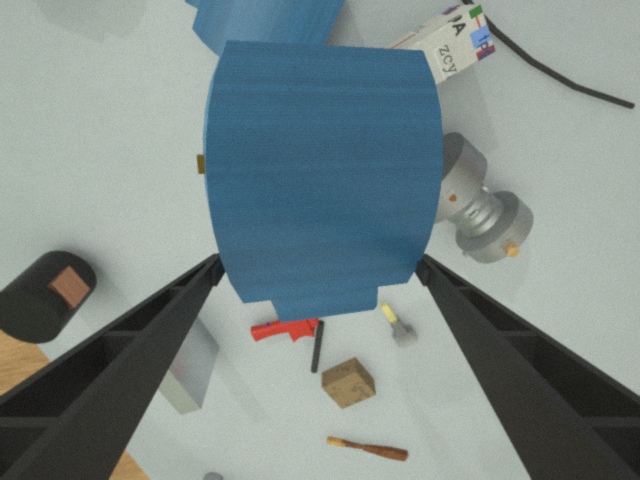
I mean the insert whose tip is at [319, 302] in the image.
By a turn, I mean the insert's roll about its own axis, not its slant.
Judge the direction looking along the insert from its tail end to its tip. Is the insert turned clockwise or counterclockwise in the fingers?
counterclockwise
